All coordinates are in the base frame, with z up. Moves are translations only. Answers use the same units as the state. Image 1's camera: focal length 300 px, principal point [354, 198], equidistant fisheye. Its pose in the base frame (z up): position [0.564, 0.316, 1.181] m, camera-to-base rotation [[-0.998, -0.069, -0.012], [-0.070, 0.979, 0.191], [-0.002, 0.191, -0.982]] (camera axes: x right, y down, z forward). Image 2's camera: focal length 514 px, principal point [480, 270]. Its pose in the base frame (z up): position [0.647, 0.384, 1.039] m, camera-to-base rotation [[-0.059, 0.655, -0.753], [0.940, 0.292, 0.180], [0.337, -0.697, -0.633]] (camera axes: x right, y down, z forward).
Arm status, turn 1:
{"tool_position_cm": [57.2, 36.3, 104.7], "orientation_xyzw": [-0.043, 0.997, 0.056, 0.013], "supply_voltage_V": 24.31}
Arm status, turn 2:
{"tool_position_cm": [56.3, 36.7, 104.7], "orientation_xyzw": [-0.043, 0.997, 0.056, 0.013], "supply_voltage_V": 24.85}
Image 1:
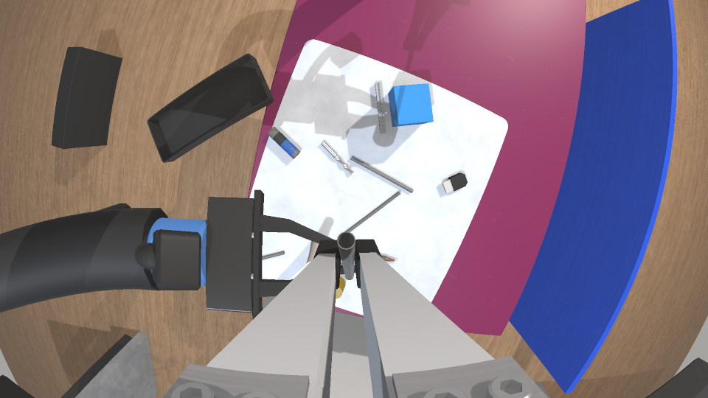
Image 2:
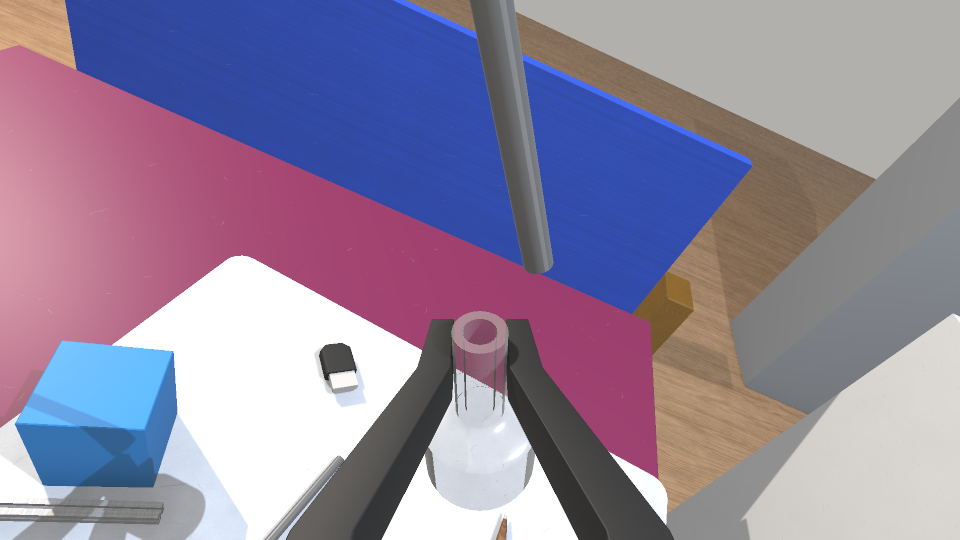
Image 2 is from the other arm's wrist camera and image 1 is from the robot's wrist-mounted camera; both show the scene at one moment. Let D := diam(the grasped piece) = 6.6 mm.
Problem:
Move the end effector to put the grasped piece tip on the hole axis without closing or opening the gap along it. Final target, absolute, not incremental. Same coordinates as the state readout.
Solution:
[56.7, 35.5, 104.3]

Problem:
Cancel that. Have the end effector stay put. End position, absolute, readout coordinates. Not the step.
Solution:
[56.3, 36.7, 104.7]

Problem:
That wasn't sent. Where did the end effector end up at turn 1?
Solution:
[57.2, 36.3, 104.7]
